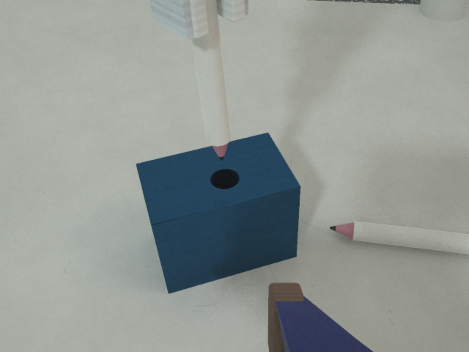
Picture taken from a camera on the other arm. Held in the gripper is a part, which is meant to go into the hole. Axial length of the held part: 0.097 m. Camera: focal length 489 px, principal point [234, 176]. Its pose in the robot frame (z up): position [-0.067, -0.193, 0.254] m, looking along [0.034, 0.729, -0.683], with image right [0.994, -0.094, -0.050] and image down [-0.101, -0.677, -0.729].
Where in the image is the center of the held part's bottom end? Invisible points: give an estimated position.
[221, 159]
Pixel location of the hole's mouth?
[224, 178]
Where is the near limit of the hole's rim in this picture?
[225, 189]
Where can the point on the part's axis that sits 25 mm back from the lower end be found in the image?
[216, 116]
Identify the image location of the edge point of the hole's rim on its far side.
[223, 169]
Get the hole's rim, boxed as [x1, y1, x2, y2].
[210, 168, 239, 189]
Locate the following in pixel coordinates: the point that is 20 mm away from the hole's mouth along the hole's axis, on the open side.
[222, 146]
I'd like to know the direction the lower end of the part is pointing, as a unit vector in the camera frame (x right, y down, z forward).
[0.08, 0.71, 0.70]
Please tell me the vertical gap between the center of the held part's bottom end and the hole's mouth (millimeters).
15.0 mm
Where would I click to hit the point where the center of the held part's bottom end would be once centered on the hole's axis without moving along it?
[222, 155]
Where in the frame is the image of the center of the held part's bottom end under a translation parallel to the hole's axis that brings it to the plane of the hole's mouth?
[224, 183]
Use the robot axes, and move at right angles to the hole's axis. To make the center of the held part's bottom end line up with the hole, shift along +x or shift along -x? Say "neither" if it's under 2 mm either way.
neither
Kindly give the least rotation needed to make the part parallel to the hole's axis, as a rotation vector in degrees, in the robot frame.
[-1, 2, 0]
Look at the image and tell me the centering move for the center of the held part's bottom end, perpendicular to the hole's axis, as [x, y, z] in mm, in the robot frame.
[0.7, 3.1, 0.0]
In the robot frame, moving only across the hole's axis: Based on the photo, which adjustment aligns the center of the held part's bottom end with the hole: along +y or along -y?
+y
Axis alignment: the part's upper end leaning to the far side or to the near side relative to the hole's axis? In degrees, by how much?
near side, 1°
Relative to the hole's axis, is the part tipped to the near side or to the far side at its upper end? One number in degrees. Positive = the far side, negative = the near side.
-1
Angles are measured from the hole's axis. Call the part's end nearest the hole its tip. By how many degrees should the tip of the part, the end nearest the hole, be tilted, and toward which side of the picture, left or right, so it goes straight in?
2° to the left
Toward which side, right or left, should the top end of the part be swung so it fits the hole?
right
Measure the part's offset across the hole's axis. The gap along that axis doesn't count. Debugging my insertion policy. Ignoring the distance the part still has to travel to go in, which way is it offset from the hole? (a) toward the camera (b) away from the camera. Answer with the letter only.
a
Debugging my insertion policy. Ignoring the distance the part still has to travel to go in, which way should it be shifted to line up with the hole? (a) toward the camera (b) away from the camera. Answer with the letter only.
b
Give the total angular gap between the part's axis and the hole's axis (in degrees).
2°
